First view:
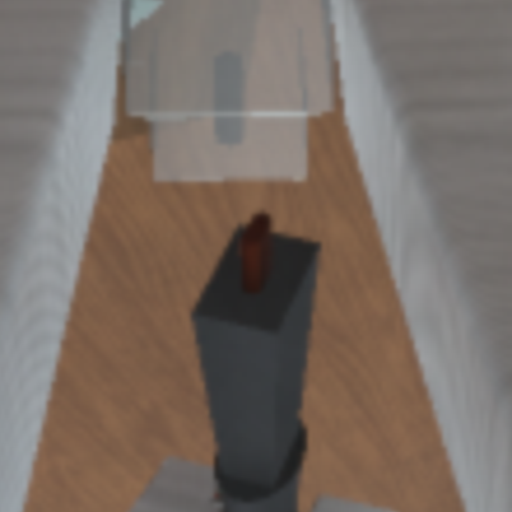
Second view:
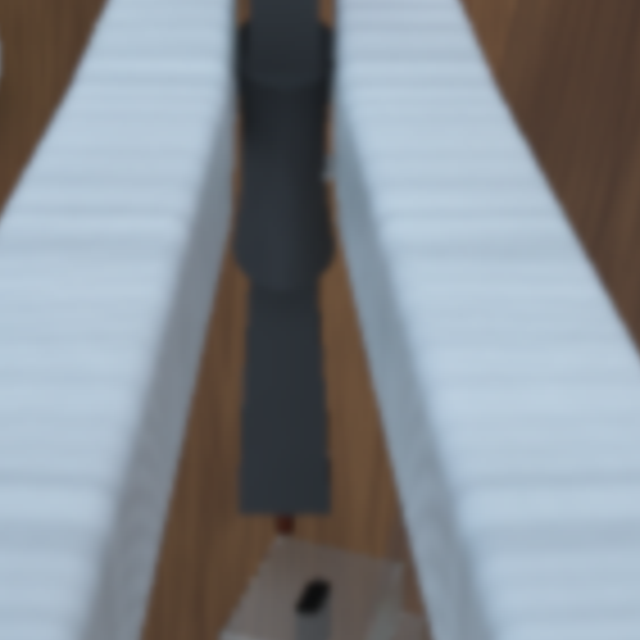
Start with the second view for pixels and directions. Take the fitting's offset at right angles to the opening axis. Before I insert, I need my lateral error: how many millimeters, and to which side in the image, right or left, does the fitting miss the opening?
2 mm, left
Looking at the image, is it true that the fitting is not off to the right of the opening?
Yes
